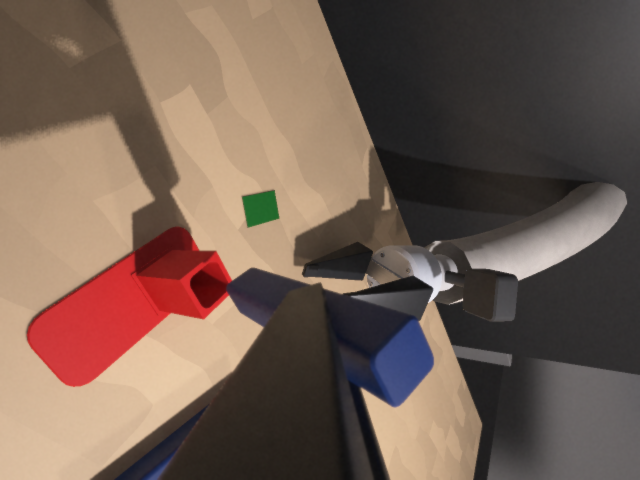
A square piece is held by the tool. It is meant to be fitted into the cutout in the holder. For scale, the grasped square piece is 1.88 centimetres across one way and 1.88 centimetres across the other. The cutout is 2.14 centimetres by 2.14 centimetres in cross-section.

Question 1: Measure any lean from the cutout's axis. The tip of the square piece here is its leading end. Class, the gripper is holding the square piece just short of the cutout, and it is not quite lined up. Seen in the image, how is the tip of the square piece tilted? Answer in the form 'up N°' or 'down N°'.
up 7°
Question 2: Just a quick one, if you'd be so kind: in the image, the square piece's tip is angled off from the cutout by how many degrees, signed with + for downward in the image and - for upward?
-7°
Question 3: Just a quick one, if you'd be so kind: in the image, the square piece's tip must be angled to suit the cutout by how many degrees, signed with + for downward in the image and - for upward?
+7°
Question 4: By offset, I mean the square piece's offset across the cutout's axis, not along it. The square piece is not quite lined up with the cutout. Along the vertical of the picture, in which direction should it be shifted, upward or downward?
Upward
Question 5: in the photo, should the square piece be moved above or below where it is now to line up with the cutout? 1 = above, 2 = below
1
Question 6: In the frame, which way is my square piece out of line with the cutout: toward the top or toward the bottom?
bottom
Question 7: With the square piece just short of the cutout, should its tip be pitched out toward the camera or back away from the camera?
Out toward the camera
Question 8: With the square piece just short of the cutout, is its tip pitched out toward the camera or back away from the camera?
Back away from the camera
